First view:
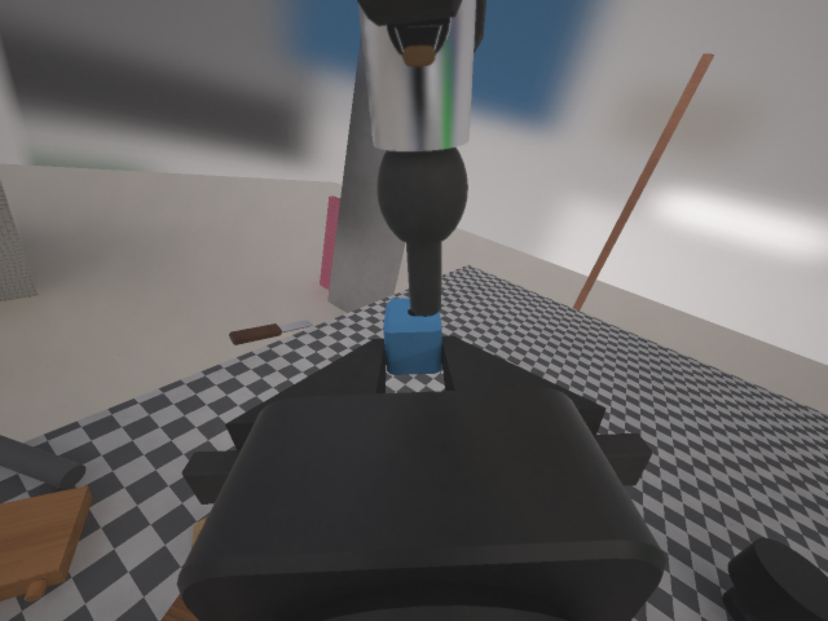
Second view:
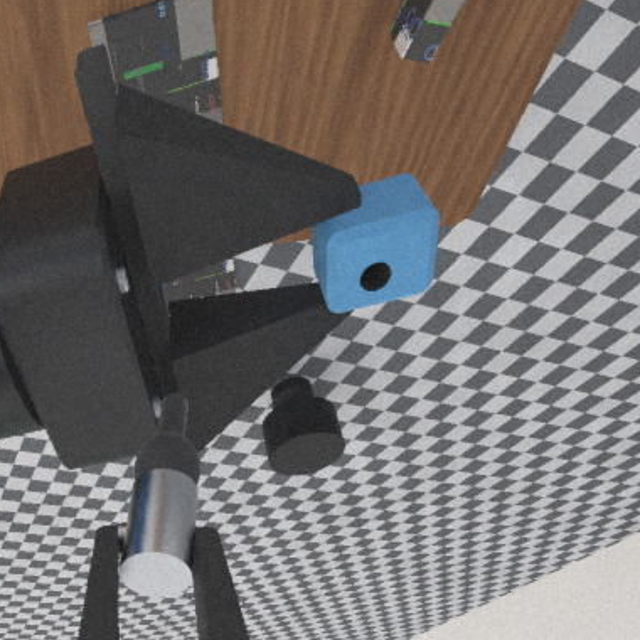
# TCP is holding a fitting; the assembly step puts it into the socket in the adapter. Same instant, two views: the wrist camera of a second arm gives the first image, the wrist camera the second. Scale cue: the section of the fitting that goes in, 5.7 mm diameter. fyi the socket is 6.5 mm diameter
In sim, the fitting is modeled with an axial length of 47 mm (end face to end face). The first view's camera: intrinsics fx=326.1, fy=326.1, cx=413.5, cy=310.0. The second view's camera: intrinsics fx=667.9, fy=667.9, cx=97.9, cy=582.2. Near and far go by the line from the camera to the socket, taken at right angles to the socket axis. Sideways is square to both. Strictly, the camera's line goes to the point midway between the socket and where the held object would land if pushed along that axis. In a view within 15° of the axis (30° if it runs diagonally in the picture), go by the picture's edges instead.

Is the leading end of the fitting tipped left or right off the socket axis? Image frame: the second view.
Right
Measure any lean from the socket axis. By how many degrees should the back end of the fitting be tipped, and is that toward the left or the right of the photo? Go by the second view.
7°, toward the right.
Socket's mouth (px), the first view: (417, 311)
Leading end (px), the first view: (425, 307)
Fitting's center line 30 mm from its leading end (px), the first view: (420, 115)
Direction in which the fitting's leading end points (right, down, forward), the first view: [0.04, 0.81, 0.59]
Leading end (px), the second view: (174, 403)
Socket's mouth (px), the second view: (375, 277)
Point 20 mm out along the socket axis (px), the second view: (399, 326)
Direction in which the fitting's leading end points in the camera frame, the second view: [0.14, -0.79, 0.59]
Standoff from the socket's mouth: 26.7 mm
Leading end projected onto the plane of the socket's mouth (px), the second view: (168, 334)
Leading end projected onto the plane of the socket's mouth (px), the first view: (427, 414)
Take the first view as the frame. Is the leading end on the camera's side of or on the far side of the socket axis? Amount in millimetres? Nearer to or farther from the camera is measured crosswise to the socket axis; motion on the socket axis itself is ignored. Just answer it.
Camera's side, 47.0 mm
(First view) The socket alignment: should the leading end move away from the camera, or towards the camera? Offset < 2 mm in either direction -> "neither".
Away
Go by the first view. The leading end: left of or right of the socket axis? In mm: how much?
Right, 2.1 mm
